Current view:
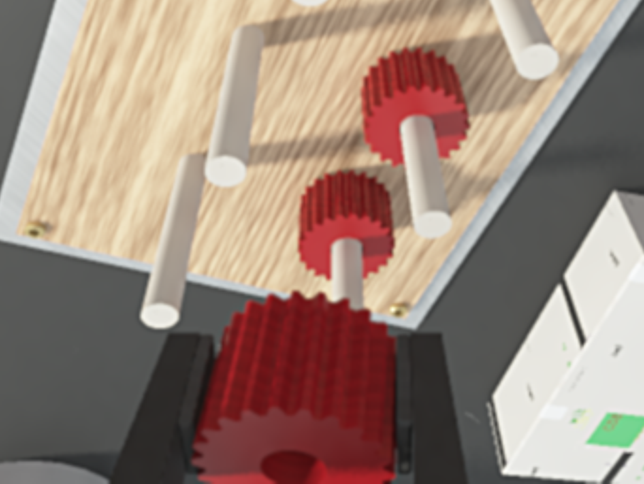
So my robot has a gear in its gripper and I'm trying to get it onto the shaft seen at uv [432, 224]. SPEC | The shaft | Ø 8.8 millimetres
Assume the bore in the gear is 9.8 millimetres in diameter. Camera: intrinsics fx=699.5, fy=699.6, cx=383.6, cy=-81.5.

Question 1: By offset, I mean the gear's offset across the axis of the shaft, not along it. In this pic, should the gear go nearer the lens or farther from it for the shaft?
Farther

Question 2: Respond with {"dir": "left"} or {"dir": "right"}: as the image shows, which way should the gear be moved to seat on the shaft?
{"dir": "right"}

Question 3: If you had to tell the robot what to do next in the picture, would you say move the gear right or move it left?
I'd say move it right.

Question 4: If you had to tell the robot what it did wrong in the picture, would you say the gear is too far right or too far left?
I'd say it's too far left.

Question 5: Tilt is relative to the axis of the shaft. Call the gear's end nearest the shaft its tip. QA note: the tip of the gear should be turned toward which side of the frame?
Left

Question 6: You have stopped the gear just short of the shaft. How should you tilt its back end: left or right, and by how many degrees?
Right, 7°
